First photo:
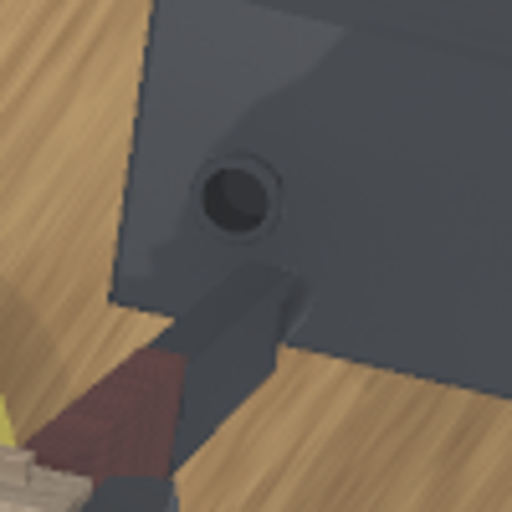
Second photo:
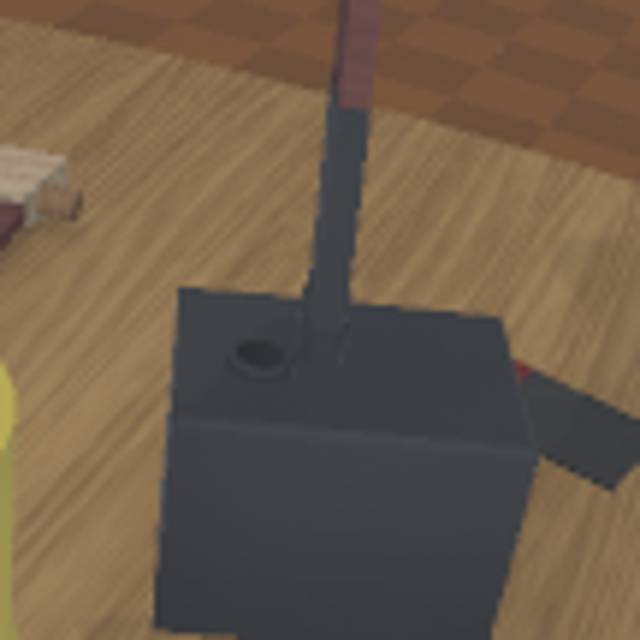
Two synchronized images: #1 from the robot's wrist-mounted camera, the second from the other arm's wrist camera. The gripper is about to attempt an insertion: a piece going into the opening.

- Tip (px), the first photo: (282, 295)
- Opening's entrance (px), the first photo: (234, 200)
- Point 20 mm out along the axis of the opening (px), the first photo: (172, 251)
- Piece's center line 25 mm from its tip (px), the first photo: (204, 369)
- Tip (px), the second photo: (319, 355)
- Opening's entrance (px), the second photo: (260, 353)
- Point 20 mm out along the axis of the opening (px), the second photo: (276, 226)
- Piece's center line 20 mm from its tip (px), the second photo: (336, 222)
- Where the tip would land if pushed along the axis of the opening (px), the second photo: (315, 386)
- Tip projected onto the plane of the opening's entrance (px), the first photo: (295, 282)

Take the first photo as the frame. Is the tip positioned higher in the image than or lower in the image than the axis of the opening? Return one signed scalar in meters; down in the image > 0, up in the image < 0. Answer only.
+0.0085

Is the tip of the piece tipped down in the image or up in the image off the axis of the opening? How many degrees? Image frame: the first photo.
Down, 1°

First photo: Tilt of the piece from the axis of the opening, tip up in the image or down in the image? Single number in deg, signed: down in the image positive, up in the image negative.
+1

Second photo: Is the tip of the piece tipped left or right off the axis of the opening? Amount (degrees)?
Right, 1°
